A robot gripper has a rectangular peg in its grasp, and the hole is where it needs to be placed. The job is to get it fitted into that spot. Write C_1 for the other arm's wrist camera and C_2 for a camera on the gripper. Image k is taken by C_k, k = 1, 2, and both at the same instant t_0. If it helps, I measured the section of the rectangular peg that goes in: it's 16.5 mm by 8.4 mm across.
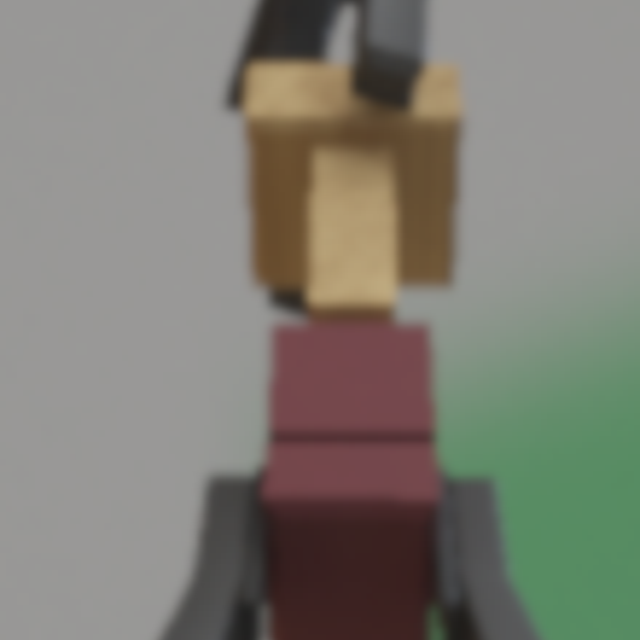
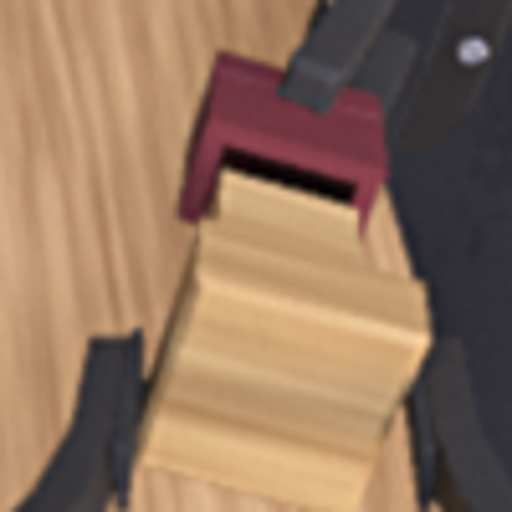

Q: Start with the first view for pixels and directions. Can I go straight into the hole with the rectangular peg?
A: Yes. It's lined up and straight, so guide it straight in.
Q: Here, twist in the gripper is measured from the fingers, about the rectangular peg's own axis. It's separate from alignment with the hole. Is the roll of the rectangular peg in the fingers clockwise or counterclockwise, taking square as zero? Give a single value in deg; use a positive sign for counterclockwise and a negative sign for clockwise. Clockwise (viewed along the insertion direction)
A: -18
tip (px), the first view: (353, 370)
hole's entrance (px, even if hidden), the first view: (351, 413)
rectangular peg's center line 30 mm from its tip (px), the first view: (353, 193)
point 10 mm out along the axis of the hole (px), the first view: (351, 345)
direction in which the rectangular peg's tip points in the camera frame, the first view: [-0.03, 0.65, -0.76]
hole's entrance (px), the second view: (280, 195)
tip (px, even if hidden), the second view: (279, 218)
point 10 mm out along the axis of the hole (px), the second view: (279, 234)
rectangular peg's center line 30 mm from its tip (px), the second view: (276, 355)
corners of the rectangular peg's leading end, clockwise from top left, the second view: (226, 174), (351, 210), (331, 262), (208, 226)
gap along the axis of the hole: 6.4 mm
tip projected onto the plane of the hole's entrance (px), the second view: (279, 194)
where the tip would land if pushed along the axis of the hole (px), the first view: (353, 414)
